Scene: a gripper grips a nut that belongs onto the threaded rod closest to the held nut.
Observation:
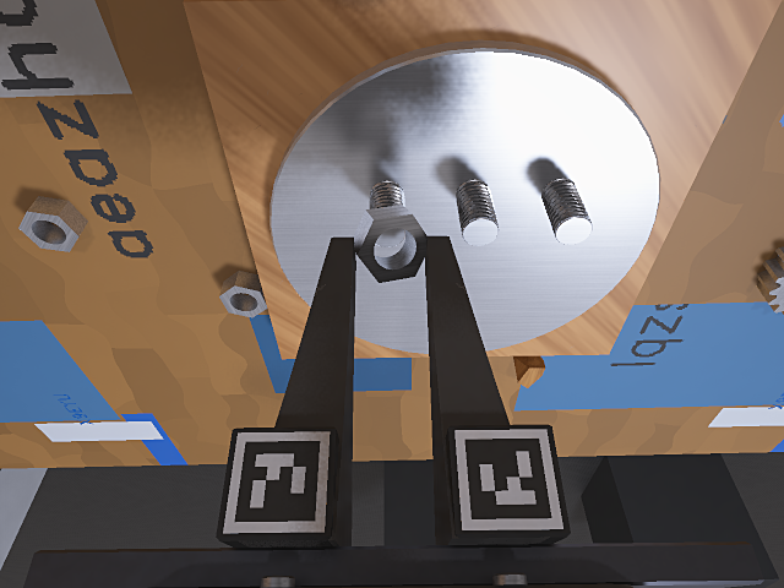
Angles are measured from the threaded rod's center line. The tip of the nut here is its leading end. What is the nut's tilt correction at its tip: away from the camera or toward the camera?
The tip needs 21° toward the camera.

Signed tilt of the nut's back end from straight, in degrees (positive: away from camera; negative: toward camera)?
-21°

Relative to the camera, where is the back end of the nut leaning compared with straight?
Toward the camera

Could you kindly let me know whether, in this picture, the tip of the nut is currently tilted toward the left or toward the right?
The tip is tilted toward the left.

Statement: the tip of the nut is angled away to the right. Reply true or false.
false

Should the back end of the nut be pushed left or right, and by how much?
Left, 15°

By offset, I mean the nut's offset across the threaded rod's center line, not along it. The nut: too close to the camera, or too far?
Too close

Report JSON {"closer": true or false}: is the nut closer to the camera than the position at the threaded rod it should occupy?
{"closer": true}

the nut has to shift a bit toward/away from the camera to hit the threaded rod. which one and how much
away, 3.2 mm
